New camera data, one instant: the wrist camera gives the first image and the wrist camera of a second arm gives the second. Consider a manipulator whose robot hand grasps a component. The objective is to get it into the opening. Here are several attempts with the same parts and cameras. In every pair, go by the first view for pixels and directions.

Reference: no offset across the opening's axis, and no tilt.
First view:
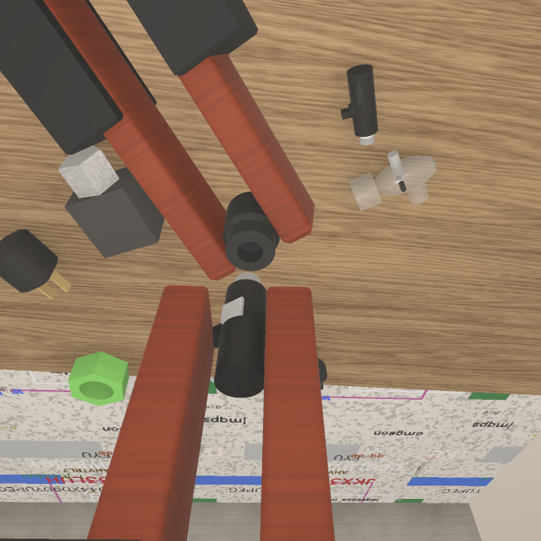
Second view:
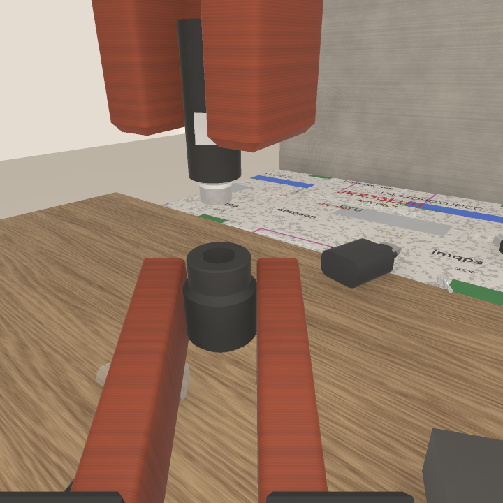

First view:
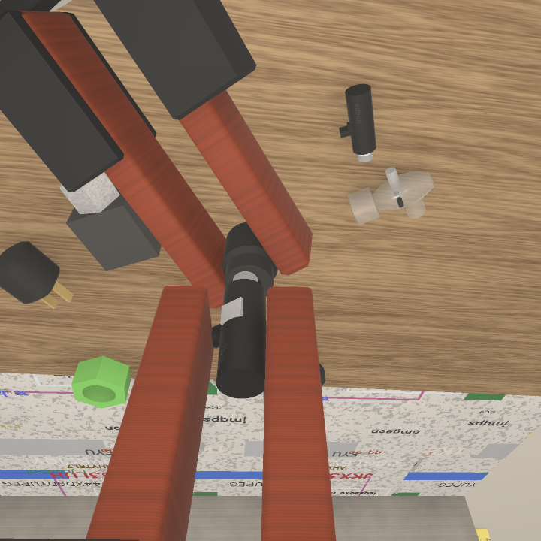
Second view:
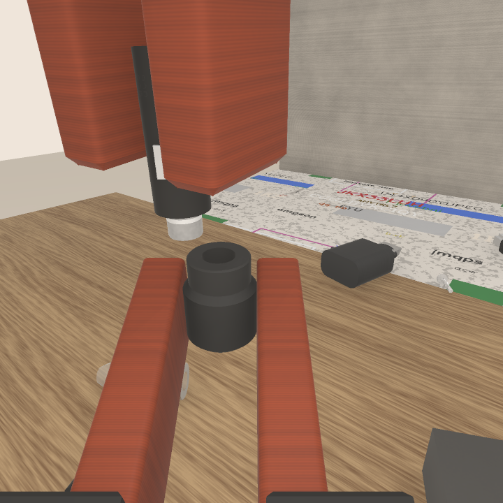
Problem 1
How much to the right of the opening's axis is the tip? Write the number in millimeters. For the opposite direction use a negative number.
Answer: -1.1
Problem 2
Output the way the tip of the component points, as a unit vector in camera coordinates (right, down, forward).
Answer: [-0.02, -0.65, 0.76]

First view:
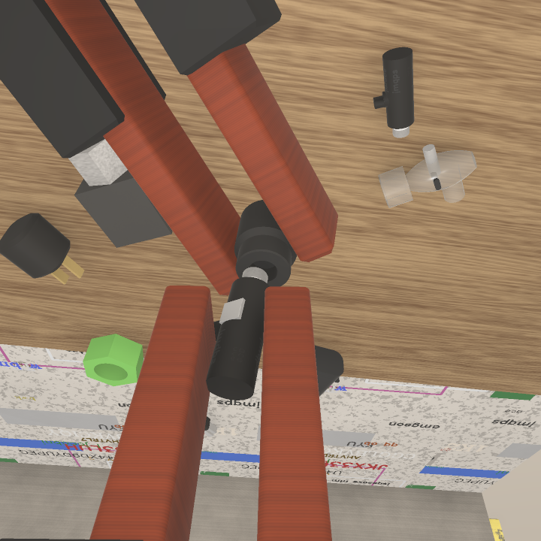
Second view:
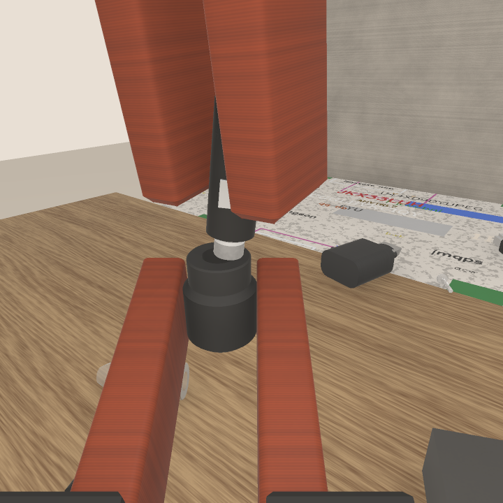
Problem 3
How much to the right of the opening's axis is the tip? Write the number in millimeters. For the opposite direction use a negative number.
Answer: -2.0
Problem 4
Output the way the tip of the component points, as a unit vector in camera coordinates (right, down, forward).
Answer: [0.15, -0.74, 0.66]
